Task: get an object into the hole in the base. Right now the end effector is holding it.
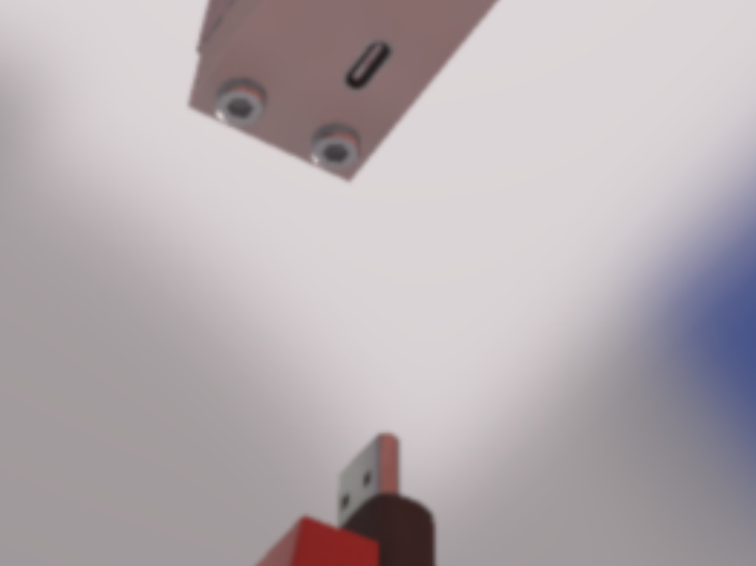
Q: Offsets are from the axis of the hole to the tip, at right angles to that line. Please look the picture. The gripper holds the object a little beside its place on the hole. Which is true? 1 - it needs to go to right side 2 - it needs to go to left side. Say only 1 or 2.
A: 2
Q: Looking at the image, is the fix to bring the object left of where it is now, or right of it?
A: The fix is to bring it left.
